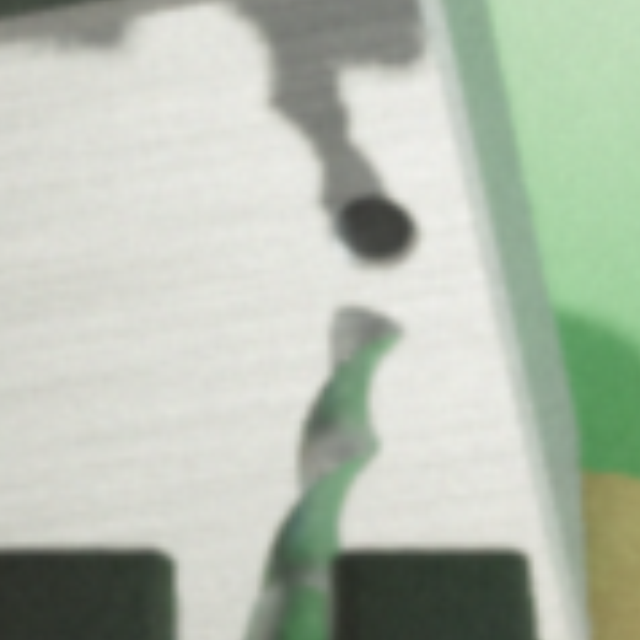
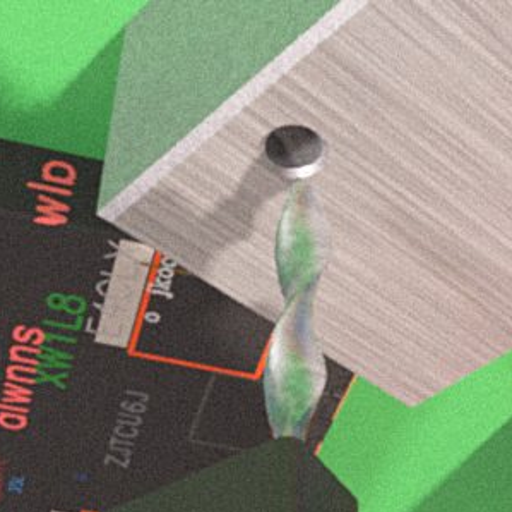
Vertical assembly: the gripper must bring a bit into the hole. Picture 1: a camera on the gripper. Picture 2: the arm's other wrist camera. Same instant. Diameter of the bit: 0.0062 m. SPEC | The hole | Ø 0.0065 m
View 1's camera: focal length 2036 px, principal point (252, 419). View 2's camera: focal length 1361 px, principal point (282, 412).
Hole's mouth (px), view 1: (373, 234)
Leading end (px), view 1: (370, 322)
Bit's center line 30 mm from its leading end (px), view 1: (311, 559)
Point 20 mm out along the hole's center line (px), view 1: (363, 394)
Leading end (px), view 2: (308, 198)
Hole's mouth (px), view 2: (293, 151)
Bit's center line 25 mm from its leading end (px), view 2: (292, 404)
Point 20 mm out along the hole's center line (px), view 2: (288, 286)
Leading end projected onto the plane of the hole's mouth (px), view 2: (309, 142)
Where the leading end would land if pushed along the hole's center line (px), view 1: (374, 256)
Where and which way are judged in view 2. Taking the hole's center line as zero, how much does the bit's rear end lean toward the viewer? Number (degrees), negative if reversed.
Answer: -8
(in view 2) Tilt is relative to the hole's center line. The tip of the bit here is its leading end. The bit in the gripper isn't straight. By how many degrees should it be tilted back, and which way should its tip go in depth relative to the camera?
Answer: 8°, tip away from the camera
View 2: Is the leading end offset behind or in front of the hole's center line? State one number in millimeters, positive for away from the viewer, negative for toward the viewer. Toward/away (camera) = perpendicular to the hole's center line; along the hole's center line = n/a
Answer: -1
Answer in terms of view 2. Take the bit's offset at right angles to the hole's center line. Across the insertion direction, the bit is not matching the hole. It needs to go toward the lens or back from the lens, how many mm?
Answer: Back from the lens, 1 mm.
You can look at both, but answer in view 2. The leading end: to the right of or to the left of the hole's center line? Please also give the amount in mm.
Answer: Right, 2 mm
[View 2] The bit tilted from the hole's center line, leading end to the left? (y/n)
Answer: No
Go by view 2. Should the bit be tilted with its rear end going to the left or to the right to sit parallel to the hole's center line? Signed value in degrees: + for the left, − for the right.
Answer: -2
